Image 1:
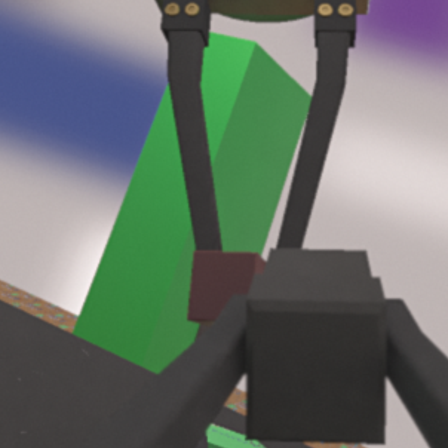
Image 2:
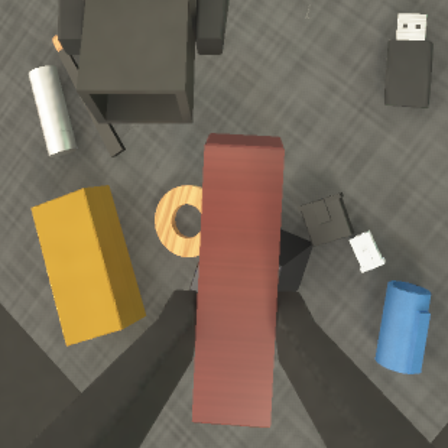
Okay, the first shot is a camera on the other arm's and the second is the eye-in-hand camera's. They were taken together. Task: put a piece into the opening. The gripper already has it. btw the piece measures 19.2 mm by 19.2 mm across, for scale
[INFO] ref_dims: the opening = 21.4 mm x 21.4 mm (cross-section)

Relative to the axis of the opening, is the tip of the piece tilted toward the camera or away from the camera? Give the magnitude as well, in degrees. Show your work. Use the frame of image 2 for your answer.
If it were straight, the piece would be seen about 74° from end-on
It's seen about 98° from end-on
Its back end leans 98 - 74 = 24° away from the camera, so its tip points toward the camera
=> toward, 24°
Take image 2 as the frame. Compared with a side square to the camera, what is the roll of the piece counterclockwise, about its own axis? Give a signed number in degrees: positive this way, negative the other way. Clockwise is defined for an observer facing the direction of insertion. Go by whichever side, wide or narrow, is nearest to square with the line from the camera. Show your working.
Across its tip, its midline runs from [208, 137] to [280, 141]
Square to the camera, that would run from [208, 137] to [280, 141]
So it's rolled about 0°
=> 0
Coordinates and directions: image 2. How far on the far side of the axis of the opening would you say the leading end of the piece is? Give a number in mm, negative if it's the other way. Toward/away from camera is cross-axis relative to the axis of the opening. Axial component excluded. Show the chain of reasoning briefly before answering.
Image 2: tip at [244, 139], opening at [138, 108]
Image 1: tip at [222, 285], opening at [317, 297]
Let g be the gap along the axis, d the offset away from image 2's camera, and s the offset to the right in image 2
s ≈ 27.5 mm
In image 2 it looks 6.5 mm out along the axis: 0.95 g + 0.32 d - 0.03 s = 6.5
In image 1 it looks 2.0 mm out along the axis: 0.34 g - 0.94 d - 0.1 s = 2.0
Solving: g = 8.4 mm, d = -2.0 mm
=> -2.0
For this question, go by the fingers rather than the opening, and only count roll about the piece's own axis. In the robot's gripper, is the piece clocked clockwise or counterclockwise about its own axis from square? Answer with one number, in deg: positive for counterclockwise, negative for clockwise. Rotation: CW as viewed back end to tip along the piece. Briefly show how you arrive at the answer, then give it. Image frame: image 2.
Across its tip, its midline runs from [208, 137] to [280, 141]
Square in the fingers, that would run from [208, 138] to [280, 141]
So it's rolled about 1° counterclockwise
=> 1
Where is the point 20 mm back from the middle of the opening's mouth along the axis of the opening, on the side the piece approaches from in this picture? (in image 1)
[318, 273]
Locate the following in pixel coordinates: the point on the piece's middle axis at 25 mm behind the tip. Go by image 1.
[236, 294]
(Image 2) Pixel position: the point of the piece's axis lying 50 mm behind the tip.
[235, 332]
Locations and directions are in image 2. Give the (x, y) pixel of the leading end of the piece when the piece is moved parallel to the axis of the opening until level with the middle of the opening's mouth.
[244, 108]
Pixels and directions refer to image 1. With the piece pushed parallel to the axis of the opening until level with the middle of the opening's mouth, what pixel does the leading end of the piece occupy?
[217, 295]
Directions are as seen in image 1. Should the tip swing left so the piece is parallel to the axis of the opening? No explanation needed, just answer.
no
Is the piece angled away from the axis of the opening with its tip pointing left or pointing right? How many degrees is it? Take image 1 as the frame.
left, 8°
